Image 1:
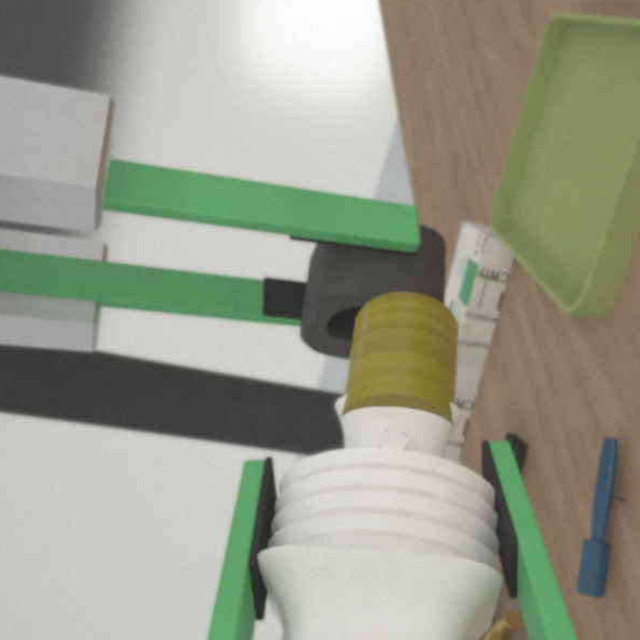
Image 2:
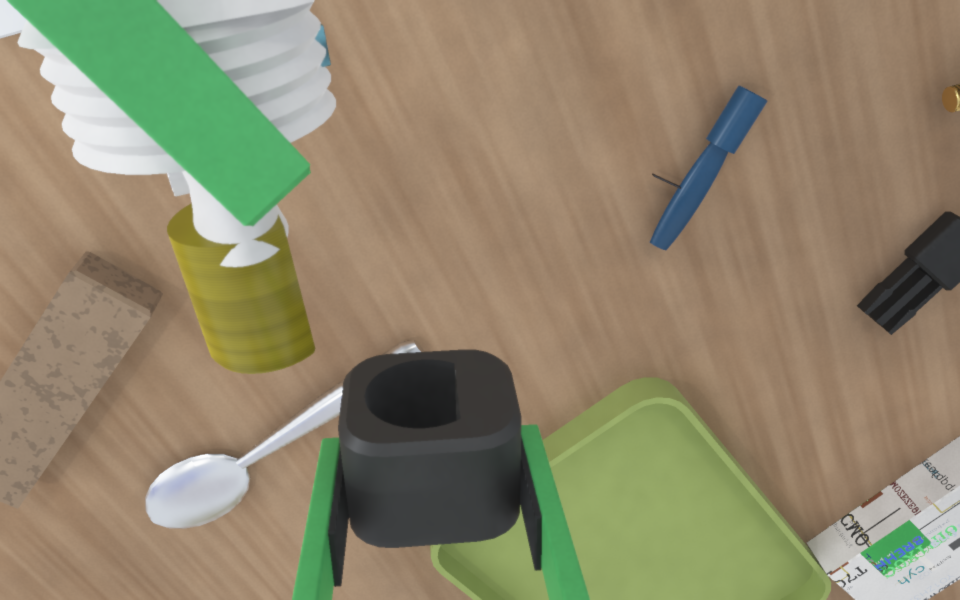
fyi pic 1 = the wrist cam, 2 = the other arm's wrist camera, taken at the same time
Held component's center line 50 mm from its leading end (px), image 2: x=182, y=30
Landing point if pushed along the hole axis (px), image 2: x=282, y=397
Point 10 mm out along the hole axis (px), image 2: x=420, y=343
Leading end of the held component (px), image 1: x=407, y=323
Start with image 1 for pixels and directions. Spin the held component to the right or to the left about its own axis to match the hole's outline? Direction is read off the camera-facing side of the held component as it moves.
Right
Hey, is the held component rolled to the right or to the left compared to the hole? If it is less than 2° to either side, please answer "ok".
Left
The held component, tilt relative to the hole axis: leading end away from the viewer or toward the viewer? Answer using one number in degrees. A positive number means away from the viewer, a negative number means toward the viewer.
6
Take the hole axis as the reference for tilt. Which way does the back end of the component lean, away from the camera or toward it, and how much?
Toward the camera, 6 degrees.
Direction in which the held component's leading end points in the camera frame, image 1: [0.07, -0.78, 0.62]
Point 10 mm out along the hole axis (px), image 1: x=368, y=369
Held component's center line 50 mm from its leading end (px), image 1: x=381, y=573
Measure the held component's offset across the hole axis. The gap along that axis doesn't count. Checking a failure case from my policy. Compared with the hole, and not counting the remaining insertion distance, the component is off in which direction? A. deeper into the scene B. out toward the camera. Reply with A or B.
B
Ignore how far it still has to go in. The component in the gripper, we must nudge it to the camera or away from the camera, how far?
Away from the camera, 23.5 mm.
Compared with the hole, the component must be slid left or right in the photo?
Left
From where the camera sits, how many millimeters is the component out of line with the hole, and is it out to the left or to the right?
7.3 mm, to the right
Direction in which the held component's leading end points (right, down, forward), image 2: [0.09, 0.84, 0.54]
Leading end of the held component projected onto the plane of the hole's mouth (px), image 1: x=410, y=273
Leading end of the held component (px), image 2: x=272, y=337
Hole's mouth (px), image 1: x=372, y=331
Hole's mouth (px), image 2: x=423, y=391
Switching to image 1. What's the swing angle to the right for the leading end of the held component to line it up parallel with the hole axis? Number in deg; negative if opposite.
-2
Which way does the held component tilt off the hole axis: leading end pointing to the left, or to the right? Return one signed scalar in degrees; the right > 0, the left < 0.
2
